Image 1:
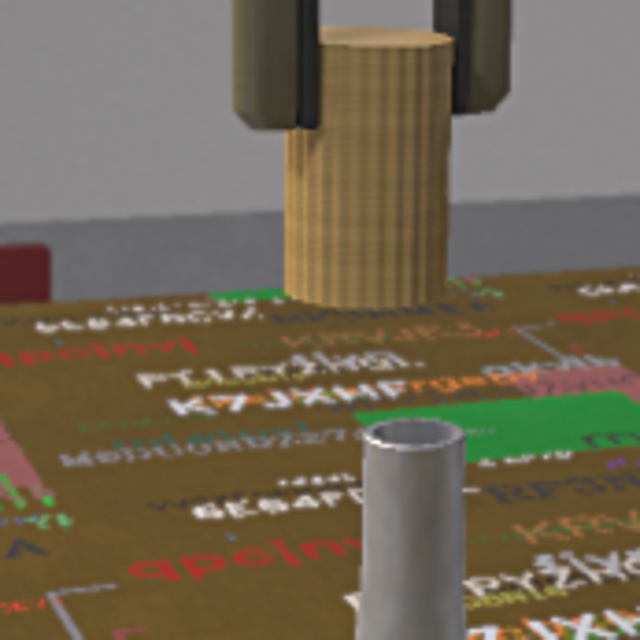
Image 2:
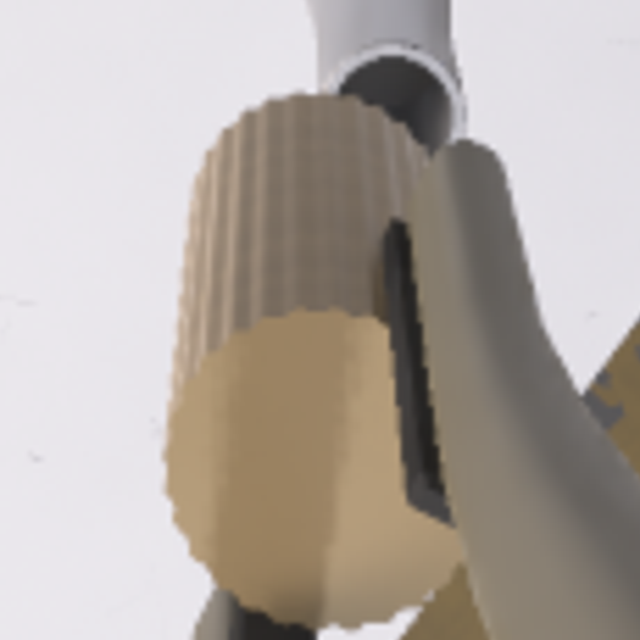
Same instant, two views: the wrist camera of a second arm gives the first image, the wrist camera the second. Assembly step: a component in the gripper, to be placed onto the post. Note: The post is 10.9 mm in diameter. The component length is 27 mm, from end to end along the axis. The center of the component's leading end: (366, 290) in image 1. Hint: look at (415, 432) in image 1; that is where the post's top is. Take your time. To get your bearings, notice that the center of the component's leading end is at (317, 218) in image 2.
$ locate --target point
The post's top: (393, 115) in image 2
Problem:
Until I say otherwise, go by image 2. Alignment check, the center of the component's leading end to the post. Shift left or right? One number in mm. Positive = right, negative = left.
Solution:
5.8

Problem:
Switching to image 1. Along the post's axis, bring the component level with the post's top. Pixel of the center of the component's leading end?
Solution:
(364, 425)

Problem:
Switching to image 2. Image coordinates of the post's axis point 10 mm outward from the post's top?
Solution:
(401, 178)

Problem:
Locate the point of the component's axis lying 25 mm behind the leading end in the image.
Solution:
(324, 448)

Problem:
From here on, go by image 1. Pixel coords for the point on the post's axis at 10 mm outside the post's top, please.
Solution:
(416, 342)

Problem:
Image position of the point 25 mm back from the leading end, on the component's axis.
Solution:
(368, 54)

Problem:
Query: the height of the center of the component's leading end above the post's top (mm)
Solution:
15.0 mm

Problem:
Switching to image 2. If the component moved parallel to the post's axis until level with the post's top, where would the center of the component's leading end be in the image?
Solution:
(314, 119)

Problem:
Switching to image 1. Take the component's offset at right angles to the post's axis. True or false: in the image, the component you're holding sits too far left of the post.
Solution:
True

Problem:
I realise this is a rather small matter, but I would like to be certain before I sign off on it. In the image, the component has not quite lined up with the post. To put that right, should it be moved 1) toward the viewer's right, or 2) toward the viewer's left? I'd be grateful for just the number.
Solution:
1
